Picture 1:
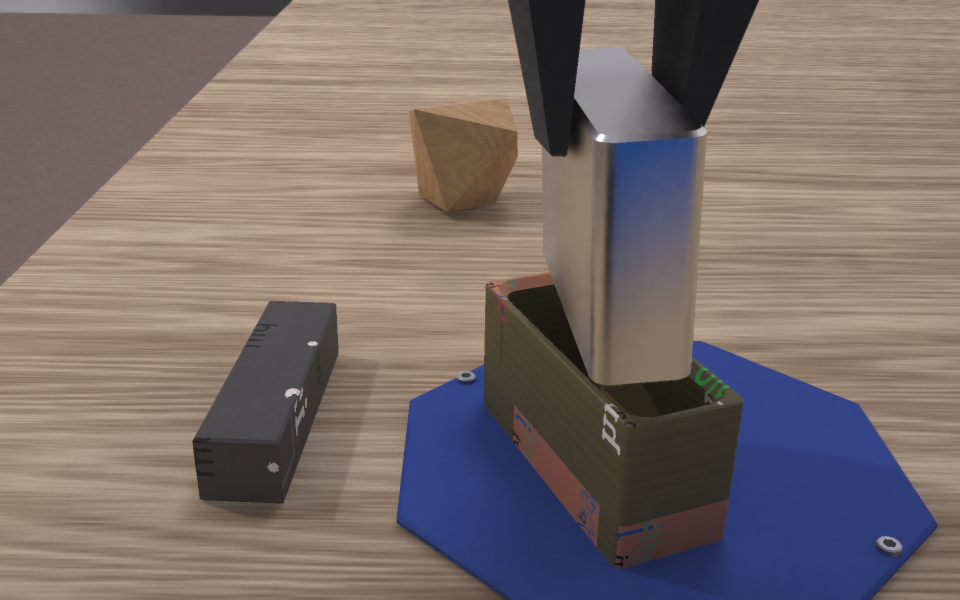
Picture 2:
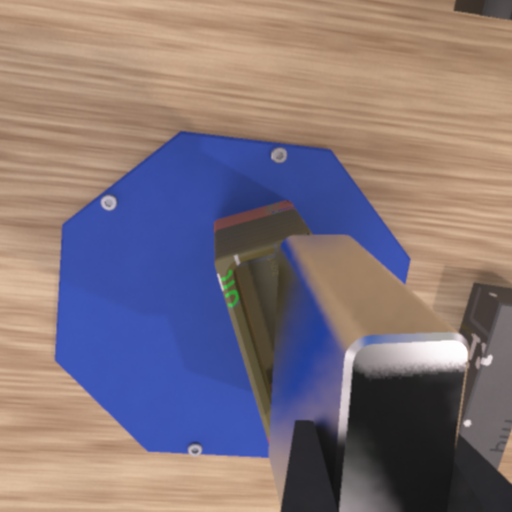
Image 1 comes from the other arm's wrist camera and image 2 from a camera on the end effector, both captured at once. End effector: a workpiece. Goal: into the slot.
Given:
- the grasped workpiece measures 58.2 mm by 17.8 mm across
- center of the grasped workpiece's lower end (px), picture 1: (608, 308)
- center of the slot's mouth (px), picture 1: (601, 334)
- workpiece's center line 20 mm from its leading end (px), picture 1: (610, 213)
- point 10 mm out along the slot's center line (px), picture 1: (604, 290)
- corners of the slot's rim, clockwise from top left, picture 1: (502, 285), (575, 273), (722, 394), (635, 414)
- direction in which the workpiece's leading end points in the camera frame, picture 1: [0.04, 0.89, 0.45]
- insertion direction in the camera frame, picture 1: [-0.02, 0.90, 0.43]
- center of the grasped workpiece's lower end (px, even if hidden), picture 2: (310, 353)
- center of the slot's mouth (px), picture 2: (295, 361)
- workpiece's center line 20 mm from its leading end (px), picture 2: (337, 410)
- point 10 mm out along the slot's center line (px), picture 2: (302, 385)
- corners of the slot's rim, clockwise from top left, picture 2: (229, 268), (303, 247), (353, 444), (287, 463)
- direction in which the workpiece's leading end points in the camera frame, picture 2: [-0.13, -0.20, 0.97]
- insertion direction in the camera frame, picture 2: [-0.08, -0.21, 0.97]
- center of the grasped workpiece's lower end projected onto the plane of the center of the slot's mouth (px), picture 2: (301, 330)
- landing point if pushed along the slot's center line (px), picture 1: (604, 355)
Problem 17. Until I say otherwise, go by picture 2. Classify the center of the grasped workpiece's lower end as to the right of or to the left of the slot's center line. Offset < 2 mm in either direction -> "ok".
right
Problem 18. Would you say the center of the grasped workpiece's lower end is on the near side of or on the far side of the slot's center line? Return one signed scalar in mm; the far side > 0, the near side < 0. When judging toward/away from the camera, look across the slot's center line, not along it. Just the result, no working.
-8.0
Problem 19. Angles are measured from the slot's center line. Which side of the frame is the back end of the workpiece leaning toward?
Right
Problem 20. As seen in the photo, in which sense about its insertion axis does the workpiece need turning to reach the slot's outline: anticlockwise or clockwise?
anticlockwise
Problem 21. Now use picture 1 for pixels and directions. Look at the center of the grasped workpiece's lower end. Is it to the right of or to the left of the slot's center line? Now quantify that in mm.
1.0 mm right
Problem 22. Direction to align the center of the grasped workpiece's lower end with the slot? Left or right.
left
